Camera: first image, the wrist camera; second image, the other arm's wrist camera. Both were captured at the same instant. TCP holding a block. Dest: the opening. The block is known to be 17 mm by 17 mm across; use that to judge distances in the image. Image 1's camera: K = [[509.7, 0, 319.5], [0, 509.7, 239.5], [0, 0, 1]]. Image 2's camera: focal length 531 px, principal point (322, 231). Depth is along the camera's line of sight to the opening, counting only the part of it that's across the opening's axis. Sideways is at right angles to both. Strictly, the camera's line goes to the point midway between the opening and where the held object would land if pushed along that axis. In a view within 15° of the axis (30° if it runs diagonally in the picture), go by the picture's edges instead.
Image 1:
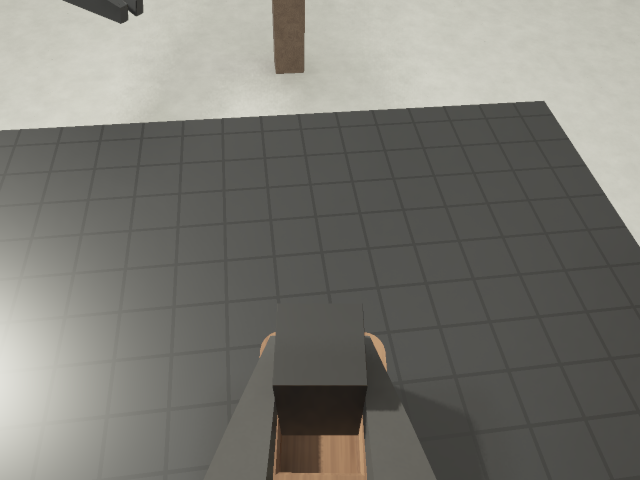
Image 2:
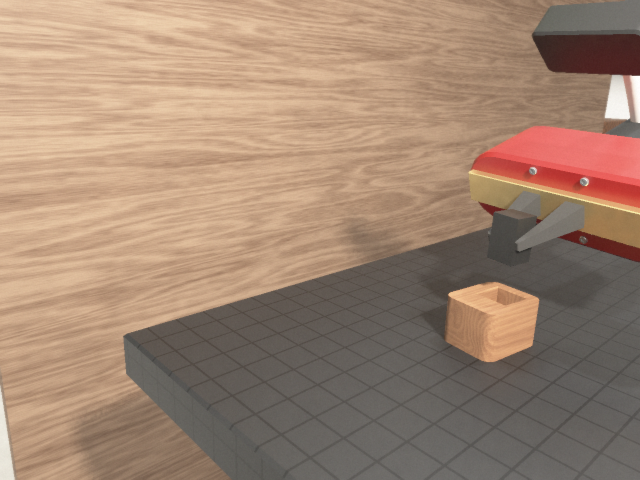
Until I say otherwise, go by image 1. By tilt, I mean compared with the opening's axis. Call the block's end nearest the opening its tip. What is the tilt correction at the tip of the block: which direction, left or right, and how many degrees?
Left, 2.0°

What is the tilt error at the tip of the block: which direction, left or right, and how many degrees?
Right, 2.0°

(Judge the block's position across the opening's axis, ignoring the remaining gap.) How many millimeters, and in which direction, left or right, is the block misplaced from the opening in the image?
0.8 mm, left

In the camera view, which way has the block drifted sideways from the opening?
To the left

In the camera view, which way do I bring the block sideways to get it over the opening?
To the right
